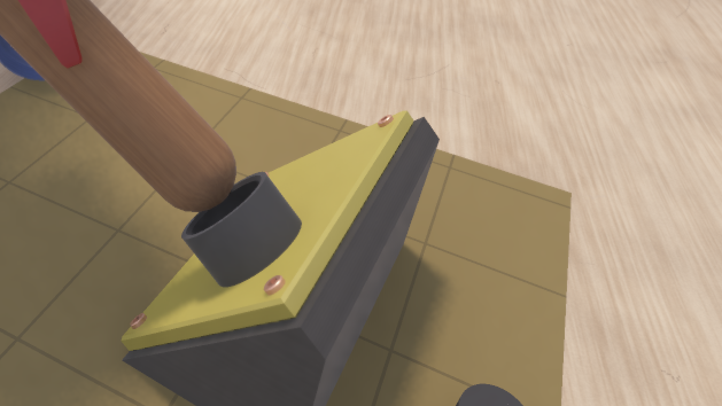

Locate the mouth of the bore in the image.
(223, 204)
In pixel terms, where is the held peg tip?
(222, 198)
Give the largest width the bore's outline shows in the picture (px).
86 px
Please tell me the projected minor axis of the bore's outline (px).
18 px
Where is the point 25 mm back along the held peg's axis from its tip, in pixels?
(160, 135)
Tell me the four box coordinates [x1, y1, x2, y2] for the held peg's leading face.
[217, 193, 228, 204]
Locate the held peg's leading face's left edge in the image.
(217, 204)
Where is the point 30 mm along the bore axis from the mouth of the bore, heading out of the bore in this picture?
(156, 117)
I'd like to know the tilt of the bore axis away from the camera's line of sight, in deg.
78 deg
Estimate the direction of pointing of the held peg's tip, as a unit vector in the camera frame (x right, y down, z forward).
[0.68, 0.72, 0.15]
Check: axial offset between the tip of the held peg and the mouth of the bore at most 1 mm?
Yes
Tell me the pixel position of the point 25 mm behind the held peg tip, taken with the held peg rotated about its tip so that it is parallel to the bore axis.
(168, 128)
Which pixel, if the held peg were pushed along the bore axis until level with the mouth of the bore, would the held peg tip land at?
(223, 200)
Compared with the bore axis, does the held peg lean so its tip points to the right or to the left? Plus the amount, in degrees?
Right, 7 deg
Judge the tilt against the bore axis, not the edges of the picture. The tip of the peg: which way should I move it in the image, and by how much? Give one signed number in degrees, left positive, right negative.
7°
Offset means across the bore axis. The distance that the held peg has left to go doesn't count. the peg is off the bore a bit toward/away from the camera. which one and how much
away, 4.3 mm
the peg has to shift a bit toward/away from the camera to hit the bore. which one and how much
toward, 4.3 mm
